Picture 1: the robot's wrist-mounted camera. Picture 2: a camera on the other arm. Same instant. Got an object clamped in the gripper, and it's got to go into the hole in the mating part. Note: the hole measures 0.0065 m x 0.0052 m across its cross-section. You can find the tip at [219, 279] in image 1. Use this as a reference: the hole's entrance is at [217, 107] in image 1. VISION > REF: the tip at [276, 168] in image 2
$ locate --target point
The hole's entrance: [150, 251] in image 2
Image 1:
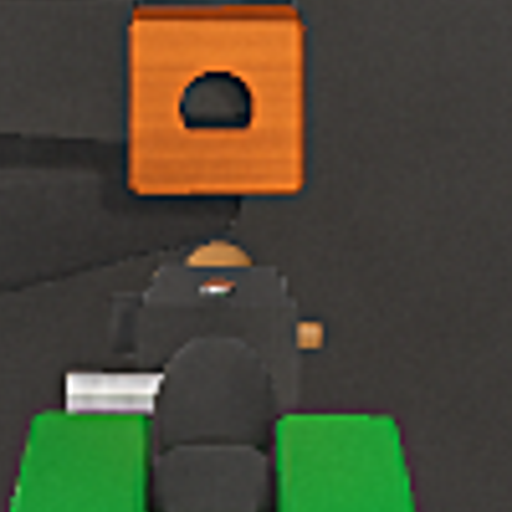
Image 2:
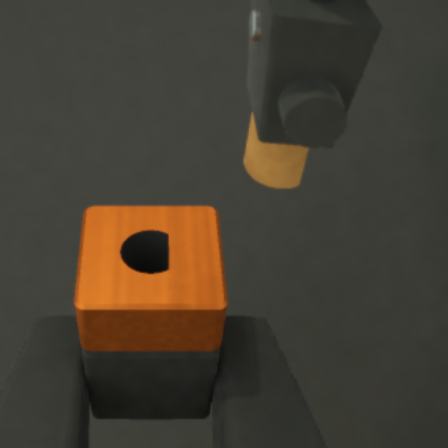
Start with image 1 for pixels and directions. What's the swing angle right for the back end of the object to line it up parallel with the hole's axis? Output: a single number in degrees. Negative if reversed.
1
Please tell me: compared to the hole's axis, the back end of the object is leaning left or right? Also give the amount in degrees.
1° left
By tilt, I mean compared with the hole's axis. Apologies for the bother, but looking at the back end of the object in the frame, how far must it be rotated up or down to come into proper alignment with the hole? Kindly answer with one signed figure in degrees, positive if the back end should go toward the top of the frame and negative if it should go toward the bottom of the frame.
+2°
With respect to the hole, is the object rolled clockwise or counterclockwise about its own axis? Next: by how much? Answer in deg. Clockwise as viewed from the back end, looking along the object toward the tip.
1° clockwise
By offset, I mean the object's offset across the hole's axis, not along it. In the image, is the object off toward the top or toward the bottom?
Bottom
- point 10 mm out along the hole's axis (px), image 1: [218, 133]
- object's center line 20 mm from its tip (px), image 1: [216, 367]
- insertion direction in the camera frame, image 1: [-0.02, -0.02, 1.00]
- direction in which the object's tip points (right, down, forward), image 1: [0.01, -0.05, 1.00]
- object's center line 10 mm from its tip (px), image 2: [295, 78]
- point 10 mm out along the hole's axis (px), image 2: [151, 177]
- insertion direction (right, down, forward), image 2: [0.00, 0.57, 0.82]
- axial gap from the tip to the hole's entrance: 11 mm
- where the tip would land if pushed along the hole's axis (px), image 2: [260, 252]
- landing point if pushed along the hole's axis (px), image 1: [217, 241]
